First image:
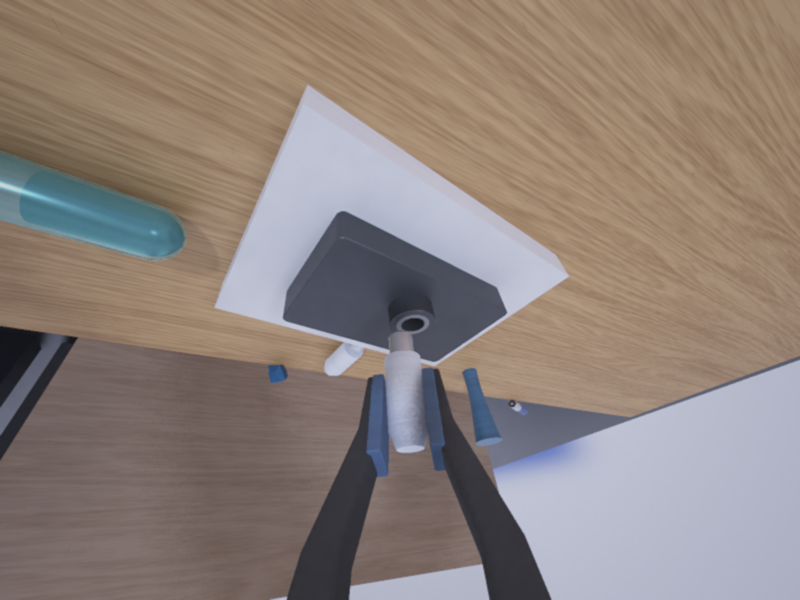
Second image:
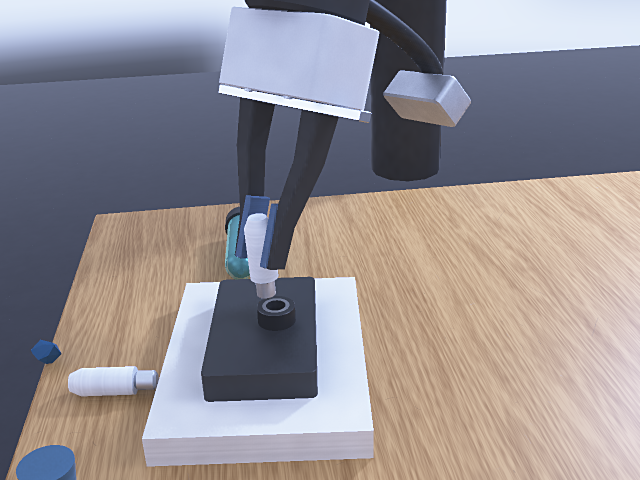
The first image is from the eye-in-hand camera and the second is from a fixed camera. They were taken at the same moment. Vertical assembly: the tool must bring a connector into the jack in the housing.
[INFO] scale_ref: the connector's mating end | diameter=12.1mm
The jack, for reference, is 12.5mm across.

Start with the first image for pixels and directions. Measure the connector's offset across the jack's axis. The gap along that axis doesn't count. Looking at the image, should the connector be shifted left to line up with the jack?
No

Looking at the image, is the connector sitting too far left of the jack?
Yes

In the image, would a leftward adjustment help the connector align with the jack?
No

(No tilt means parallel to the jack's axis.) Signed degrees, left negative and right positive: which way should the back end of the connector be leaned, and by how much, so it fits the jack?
+2°

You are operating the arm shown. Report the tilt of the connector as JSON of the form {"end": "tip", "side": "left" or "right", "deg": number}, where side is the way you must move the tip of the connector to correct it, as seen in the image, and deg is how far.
{"end": "tip", "side": "left", "deg": 2}

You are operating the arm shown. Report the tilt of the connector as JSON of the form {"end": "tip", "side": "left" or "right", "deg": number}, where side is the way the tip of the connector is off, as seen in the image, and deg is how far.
{"end": "tip", "side": "right", "deg": 2}
